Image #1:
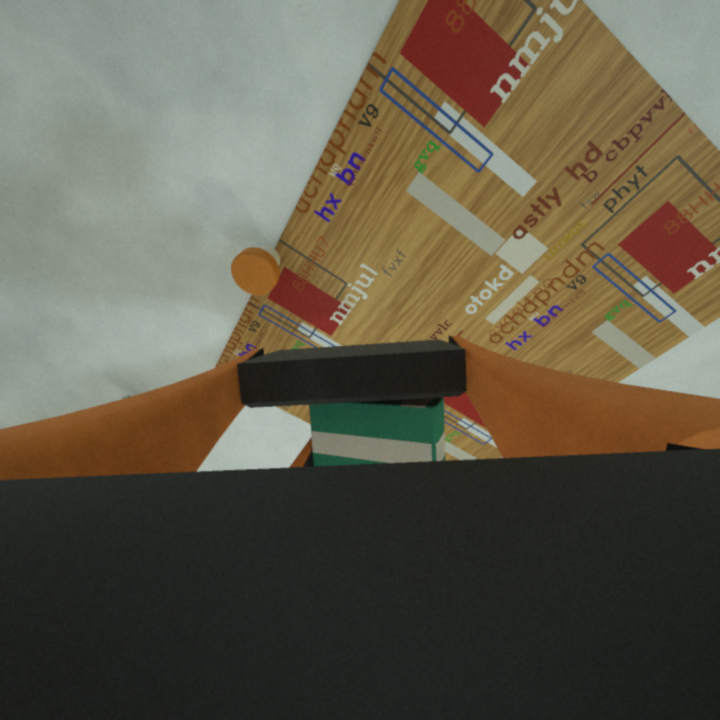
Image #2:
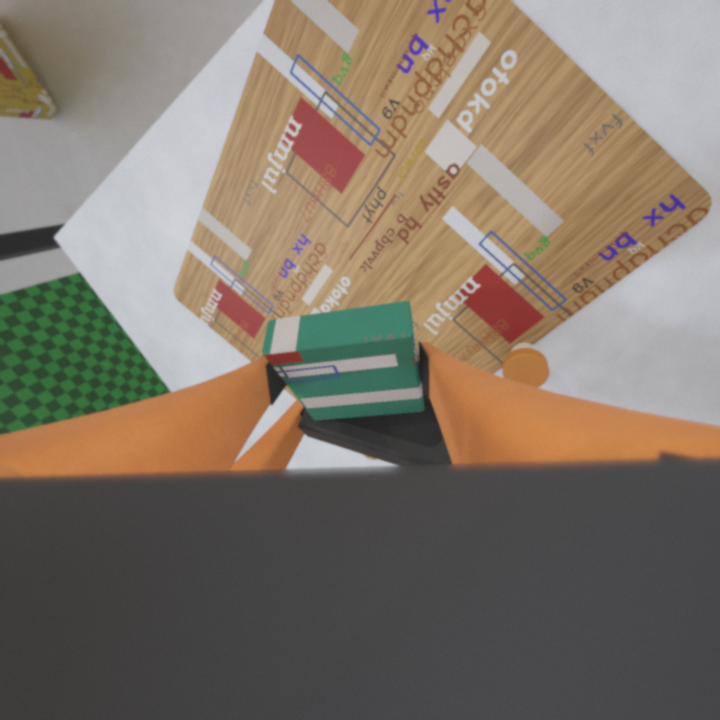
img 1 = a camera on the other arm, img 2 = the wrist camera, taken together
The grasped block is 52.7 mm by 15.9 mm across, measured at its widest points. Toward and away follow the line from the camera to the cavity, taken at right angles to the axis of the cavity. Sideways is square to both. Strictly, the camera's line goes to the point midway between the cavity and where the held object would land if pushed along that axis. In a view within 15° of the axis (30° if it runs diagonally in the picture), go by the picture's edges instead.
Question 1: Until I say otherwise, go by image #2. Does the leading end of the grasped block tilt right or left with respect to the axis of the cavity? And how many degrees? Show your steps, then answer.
Leading end at (367, 401)
50 mm back along its center line: (340, 338)
If it were straight, that would be at (336, 340)
The difference has a component of 3.7 px right
At about 2.77 px/mm, that's 3.7 / 2.77 = 1.3 mm
Its rear end leans asin(1.3 / 50) = 1° that way, so its leading end points left
Answer: 1° left
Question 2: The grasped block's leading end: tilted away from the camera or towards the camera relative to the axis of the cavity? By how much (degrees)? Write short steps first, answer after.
Leading end at (367, 401)
50 mm back along its center line: (340, 338)
If it were straight, that would be at (336, 340)
The difference has a component of 0.4 px away from the camera
At about 2.13 px/mm, that's 0.4 / 2.13 = 0.2 mm
Its rear end leans asin(0.2 / 50) = 0° that way
Answer: 0°
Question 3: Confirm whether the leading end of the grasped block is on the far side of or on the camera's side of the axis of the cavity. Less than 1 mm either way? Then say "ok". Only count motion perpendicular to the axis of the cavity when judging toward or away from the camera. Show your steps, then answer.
Image #2: leading end at (367, 401), cavity at (382, 409)
Image #1: leading end at (373, 397), cavity at (354, 391)
Let g be the gap along the axis, d the offset away from image #2's camera, and s the offset to the right in image #2
s ≈ -5.0 mm
In image #2 it looks 6.3 mm out along the axis: 0.45 g + 0.89 d + 0.03 s = 6.3
In image #1 it looks 2.9 mm out along the axis: 0.98 g - 0.14 d - 0.15 s = 2.9
Solving: g = 3.0 mm, d = 5.7 mm
Answer: far side
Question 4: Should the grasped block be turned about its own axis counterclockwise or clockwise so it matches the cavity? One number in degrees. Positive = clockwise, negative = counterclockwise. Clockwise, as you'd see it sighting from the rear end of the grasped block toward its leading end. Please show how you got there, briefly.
Across its leading end, its midline runs from (315, 405) to (422, 396)
Matched to the cavity, that would run from (320, 388) to (420, 415)
So it's rolled about 21° counterclockwise
Answer: 21
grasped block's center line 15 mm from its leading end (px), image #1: (375, 433)
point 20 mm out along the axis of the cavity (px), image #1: (358, 440)
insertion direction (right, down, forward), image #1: [-0.07, -0.99, -0.12]
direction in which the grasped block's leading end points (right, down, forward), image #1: [-0.05, -0.99, -0.14]
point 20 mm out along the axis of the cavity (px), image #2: (373, 389)
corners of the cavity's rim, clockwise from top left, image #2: (336, 375), (452, 402), (438, 450), (318, 415)
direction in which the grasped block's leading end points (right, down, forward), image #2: [0.21, 0.54, 0.81]
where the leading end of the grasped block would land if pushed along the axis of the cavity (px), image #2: (368, 403)
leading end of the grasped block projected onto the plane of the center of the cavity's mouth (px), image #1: (373, 390)
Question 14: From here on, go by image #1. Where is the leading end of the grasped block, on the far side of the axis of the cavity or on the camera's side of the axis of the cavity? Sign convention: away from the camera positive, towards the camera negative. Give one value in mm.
0.3
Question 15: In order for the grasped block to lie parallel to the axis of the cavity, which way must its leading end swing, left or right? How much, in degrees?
1° left
